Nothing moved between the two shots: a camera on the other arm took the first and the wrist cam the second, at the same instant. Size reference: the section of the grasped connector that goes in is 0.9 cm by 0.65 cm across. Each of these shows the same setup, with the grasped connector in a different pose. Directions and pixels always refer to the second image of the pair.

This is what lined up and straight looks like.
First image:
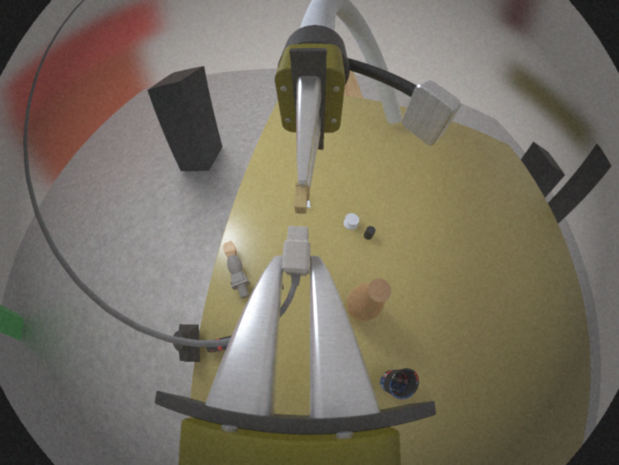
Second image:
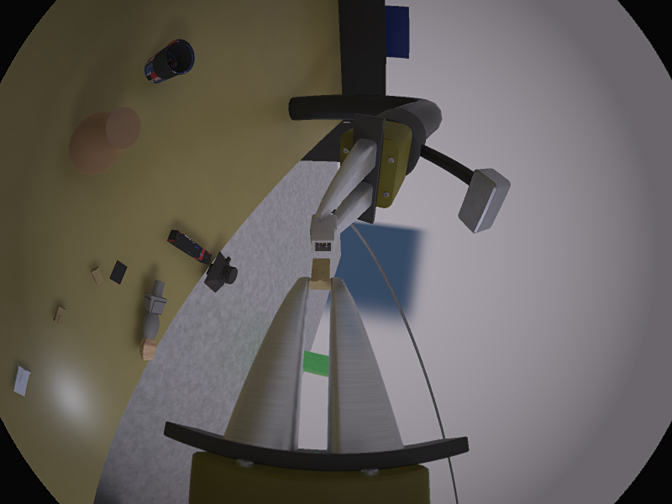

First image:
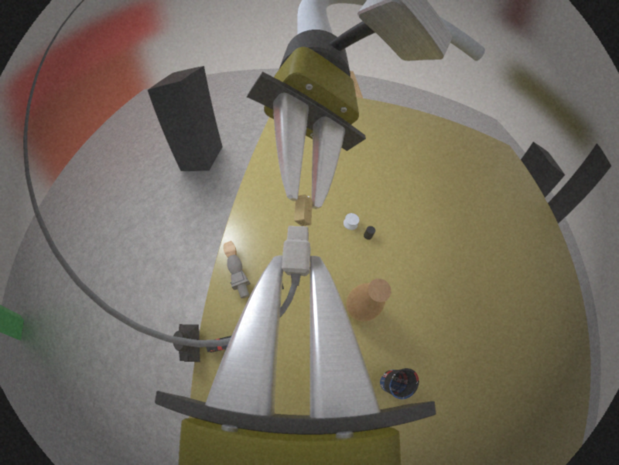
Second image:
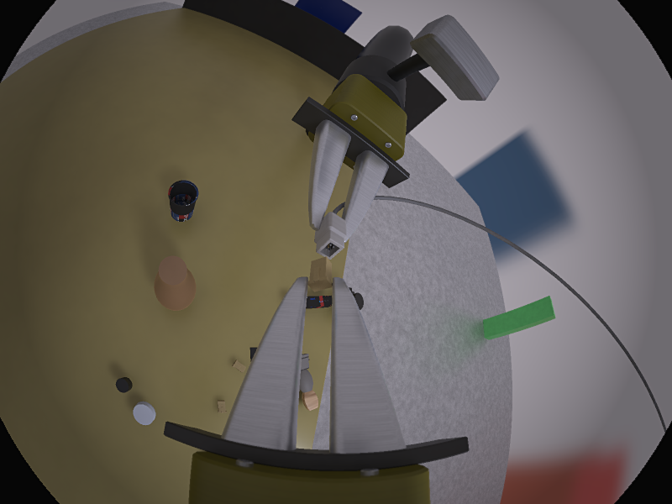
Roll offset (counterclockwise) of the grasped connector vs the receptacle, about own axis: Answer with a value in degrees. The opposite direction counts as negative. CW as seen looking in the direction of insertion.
-26
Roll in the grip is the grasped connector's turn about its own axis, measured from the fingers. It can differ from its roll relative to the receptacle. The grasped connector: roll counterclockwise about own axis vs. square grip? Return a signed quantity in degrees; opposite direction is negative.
+26
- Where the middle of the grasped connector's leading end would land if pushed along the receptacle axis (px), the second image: (322, 253)

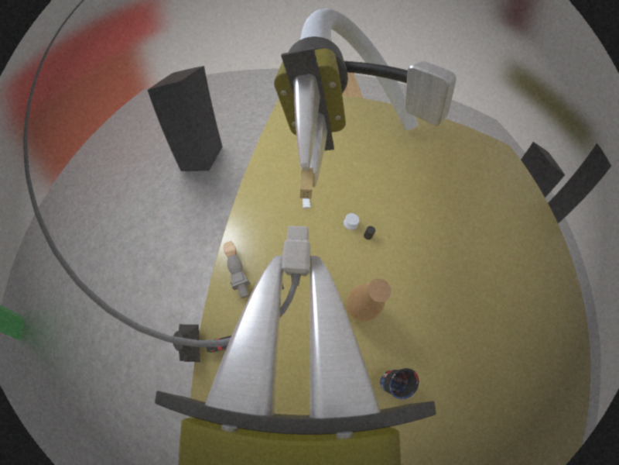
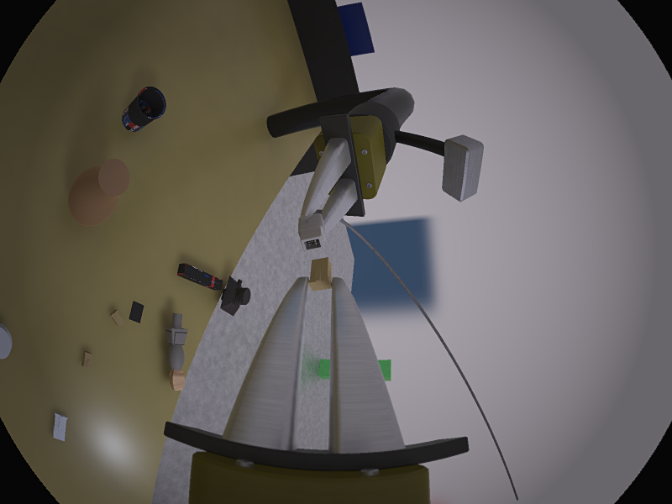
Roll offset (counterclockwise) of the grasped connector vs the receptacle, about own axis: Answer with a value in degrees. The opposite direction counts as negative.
+5
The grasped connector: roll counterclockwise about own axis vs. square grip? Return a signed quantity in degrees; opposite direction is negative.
+16
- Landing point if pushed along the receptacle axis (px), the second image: (320, 239)

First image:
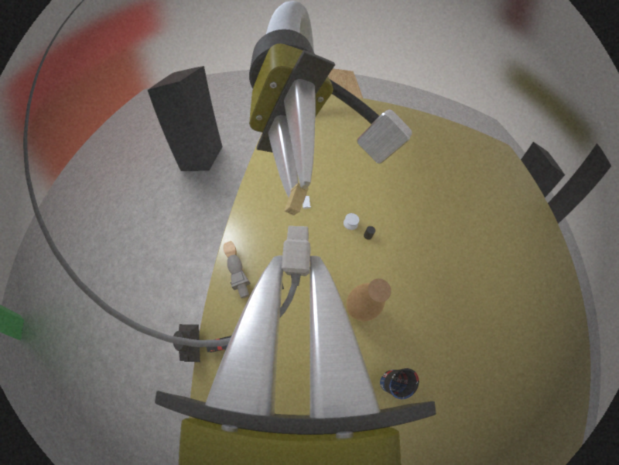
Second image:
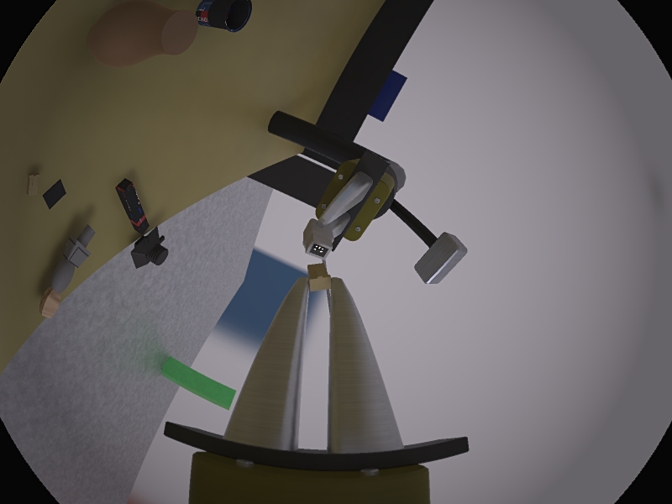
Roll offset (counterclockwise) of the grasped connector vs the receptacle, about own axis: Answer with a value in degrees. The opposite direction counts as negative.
+29
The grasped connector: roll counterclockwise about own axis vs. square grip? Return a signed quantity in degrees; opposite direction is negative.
+2
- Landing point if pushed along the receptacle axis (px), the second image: (315, 256)
